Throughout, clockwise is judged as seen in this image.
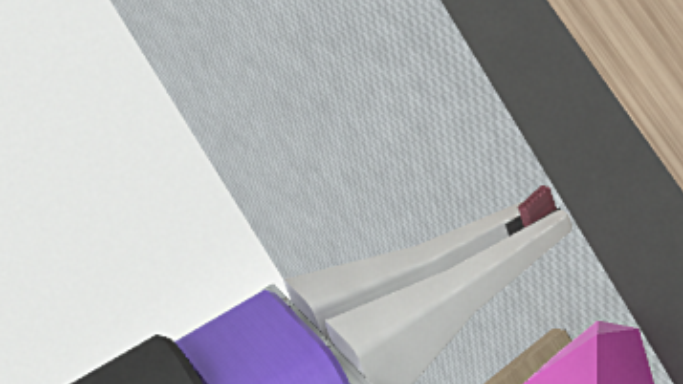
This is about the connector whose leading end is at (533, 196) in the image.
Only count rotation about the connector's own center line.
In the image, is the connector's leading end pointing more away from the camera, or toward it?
Toward
